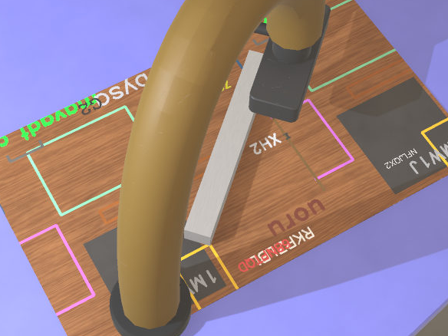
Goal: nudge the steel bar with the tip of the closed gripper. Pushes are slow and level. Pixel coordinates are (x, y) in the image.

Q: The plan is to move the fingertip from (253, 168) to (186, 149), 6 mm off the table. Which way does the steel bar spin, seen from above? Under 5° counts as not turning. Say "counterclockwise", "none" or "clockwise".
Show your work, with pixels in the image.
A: In the image, it goes mostly left.
The center of mass is at (230, 143).
The push's line passes below the center of mass.
Pushing left, below the center of mass, turns it clockwise.
Answer: clockwise
